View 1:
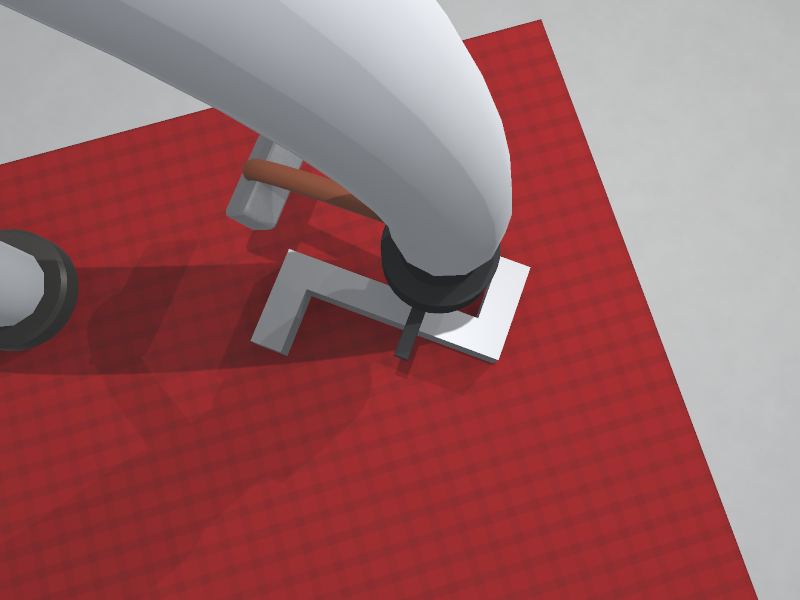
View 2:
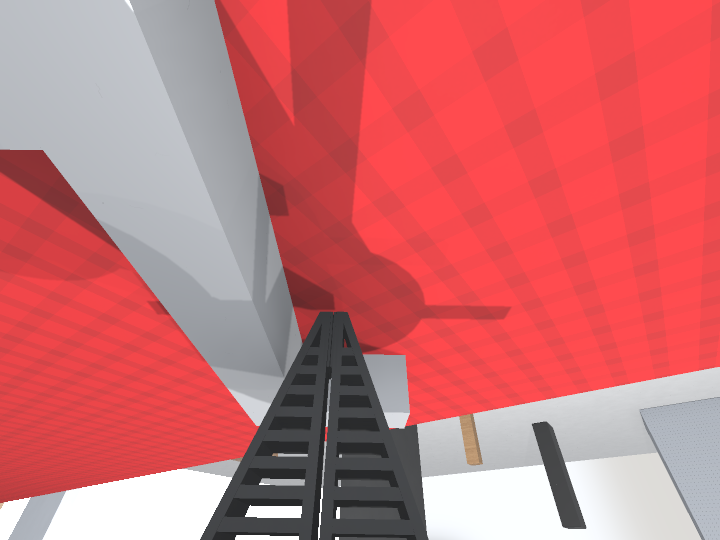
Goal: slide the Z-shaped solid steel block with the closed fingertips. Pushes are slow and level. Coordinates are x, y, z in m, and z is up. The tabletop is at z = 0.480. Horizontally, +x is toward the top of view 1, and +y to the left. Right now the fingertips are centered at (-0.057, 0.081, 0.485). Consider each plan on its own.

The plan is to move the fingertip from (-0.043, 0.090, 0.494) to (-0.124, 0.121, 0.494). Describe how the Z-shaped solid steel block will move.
It slides, and turns clockwise by about 20° (seen from above).

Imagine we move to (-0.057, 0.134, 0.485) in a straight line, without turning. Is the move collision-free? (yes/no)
no

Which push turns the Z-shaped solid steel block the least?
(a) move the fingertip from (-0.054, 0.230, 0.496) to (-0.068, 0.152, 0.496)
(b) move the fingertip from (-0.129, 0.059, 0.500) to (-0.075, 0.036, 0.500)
(a)

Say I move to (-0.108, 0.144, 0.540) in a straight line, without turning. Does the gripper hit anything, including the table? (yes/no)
yes

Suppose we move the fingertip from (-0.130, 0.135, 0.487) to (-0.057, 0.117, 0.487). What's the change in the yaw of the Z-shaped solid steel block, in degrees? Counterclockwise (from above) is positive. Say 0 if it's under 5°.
-15

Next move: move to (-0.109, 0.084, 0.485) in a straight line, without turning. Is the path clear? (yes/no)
no

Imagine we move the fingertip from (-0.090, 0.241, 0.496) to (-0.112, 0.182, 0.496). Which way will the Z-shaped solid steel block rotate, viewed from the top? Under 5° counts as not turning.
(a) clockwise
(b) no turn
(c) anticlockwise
c

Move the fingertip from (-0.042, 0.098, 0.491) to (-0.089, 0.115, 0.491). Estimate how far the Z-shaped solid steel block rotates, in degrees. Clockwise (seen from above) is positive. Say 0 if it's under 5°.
0

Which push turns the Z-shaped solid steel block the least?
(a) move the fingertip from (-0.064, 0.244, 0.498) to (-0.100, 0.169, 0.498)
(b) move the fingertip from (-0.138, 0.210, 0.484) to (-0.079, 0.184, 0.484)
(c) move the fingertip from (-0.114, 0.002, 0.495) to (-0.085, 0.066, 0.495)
(c)

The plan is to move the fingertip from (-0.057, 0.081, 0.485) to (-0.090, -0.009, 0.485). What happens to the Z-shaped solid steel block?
It slides, and turns clockwise by about 5° (seen from above).

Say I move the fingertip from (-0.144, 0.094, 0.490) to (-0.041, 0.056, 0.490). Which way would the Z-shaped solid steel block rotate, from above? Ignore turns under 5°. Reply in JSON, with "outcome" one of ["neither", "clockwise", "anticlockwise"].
{"outcome": "anticlockwise"}

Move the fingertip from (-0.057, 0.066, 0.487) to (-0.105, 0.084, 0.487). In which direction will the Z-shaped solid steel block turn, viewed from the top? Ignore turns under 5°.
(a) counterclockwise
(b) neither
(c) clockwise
c

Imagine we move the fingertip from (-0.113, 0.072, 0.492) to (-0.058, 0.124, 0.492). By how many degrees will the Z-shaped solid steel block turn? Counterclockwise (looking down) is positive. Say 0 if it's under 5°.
10

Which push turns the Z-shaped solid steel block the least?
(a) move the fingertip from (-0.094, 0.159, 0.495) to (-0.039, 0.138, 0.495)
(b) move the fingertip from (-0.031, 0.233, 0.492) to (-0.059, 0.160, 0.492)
(b)
